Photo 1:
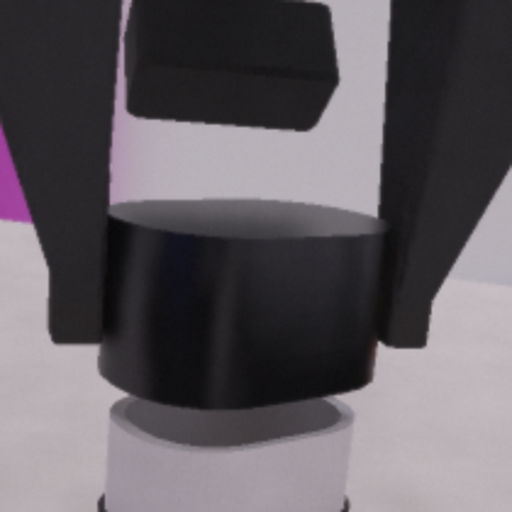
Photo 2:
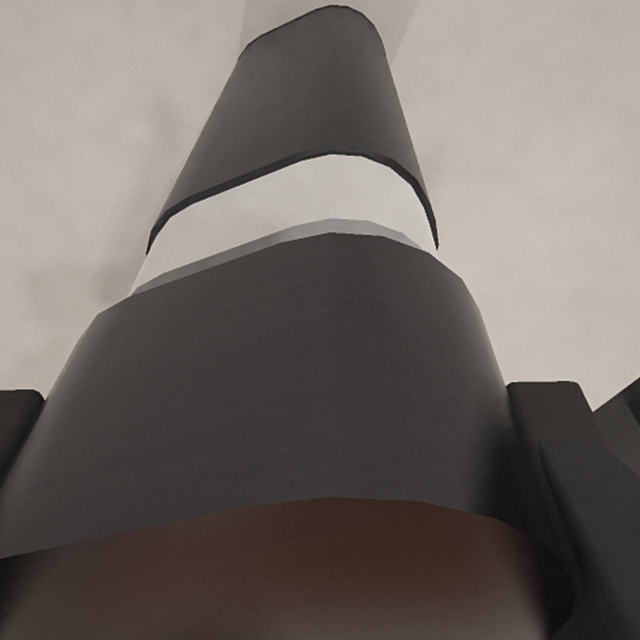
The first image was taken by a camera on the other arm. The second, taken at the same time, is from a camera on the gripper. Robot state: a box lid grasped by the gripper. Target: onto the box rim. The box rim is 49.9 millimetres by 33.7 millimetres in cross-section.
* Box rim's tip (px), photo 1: (235, 411)
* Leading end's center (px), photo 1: (239, 370)
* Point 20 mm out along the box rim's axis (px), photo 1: (244, 312)
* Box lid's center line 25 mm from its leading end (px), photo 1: (250, 242)
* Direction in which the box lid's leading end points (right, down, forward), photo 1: [-0.09, 0.96, 0.27]
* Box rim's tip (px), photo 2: (282, 336)
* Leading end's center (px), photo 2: (278, 375)
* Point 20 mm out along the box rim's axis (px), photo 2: (269, 454)
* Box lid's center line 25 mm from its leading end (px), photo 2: (257, 570)
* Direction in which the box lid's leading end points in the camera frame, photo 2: [0.01, -0.63, 0.77]
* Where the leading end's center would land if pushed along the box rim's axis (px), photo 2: (283, 332)
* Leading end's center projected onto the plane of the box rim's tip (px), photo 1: (235, 410)

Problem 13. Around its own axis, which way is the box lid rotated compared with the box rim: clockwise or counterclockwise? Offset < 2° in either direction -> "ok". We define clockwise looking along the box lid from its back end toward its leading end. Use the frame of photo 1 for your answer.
ok

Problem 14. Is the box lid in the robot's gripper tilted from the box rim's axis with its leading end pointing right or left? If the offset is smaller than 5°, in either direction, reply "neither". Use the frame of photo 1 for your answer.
neither

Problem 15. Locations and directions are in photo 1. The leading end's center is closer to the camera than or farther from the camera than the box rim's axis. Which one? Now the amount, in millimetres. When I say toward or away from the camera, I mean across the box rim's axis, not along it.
Farther, 0.7 mm

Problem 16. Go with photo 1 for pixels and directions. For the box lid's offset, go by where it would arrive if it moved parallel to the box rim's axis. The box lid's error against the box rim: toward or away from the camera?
Away

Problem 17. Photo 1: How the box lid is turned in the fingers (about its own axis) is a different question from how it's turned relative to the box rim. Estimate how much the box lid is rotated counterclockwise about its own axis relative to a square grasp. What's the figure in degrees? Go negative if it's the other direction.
+21

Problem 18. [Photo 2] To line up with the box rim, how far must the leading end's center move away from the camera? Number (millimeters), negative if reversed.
+0.7
